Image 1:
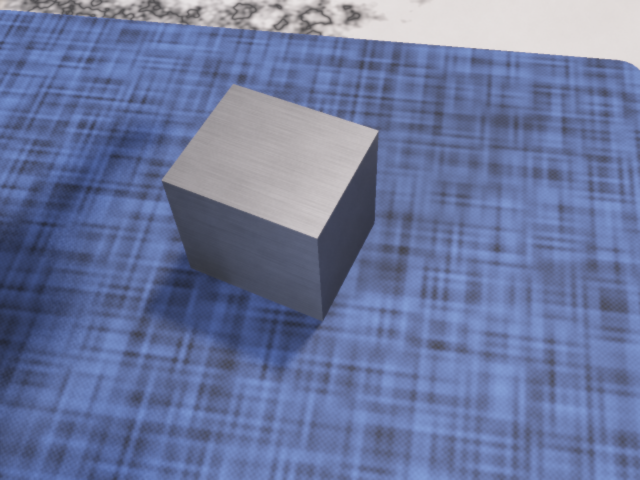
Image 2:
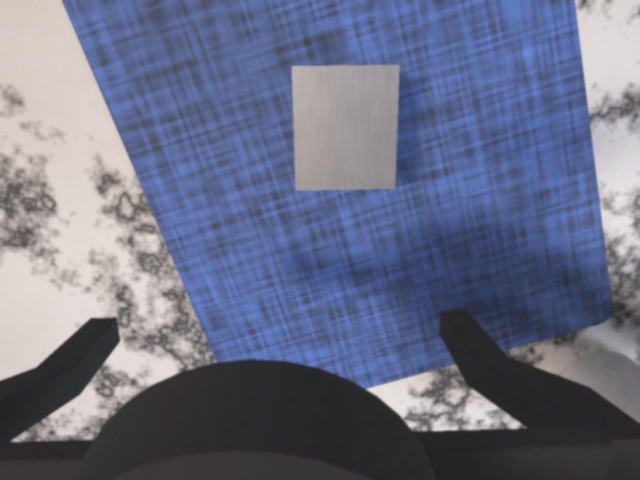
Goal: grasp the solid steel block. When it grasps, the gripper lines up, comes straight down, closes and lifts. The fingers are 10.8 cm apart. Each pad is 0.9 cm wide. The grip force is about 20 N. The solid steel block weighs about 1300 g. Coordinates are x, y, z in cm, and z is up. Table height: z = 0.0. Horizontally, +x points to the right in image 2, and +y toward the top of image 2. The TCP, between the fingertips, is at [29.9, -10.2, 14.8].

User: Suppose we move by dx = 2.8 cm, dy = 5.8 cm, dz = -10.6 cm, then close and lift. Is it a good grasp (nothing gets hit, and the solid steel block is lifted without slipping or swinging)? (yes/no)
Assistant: yes
